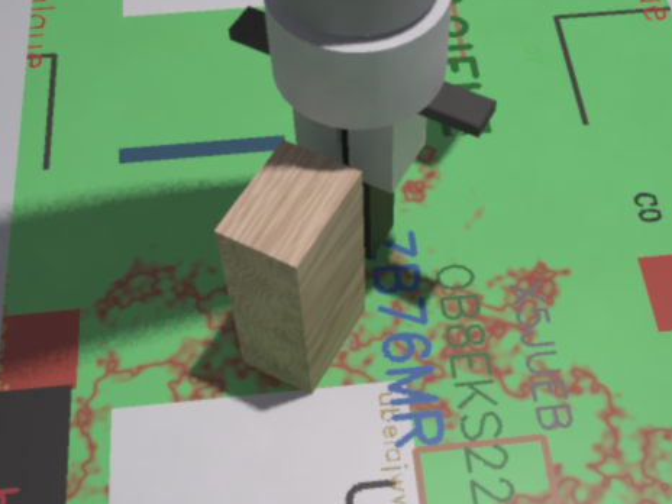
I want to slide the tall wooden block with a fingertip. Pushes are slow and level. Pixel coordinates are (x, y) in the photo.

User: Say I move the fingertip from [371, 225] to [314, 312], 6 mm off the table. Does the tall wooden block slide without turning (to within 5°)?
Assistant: Yes
